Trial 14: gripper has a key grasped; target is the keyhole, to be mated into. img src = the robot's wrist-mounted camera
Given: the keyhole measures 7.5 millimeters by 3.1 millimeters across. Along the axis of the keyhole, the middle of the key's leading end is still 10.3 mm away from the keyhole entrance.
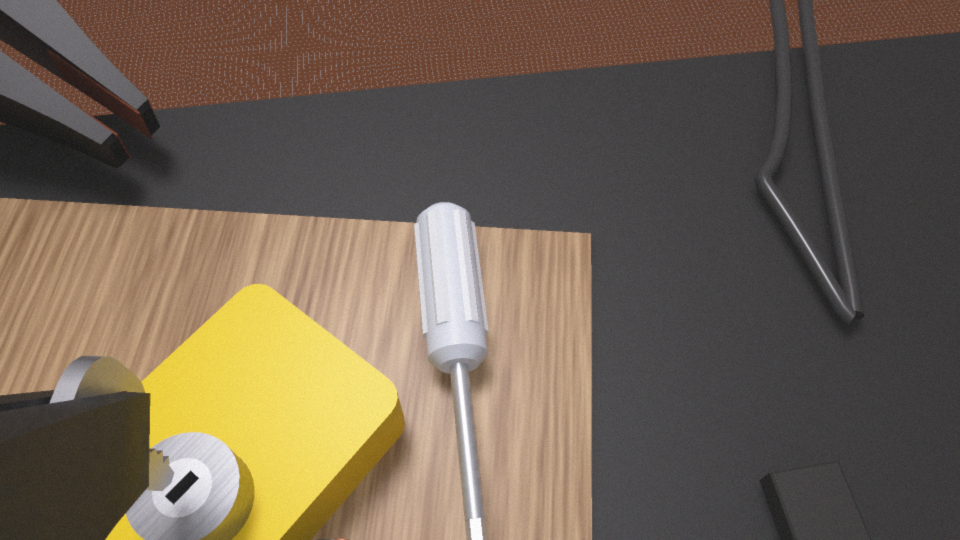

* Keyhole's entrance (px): (182, 487)
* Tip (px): (166, 477)
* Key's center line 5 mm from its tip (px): (156, 470)
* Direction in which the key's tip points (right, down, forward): [0.04, 0.51, 0.86]
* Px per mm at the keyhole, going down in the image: 4.6
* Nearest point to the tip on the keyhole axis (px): (164, 475)
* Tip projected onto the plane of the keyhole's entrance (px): (183, 488)
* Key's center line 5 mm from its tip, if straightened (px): (157, 471)

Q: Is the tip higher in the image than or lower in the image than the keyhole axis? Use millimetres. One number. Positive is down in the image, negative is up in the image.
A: 0

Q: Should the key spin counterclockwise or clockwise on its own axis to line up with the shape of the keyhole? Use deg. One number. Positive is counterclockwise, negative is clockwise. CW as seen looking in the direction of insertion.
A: -34.0

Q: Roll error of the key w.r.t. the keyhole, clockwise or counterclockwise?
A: Counterclockwise
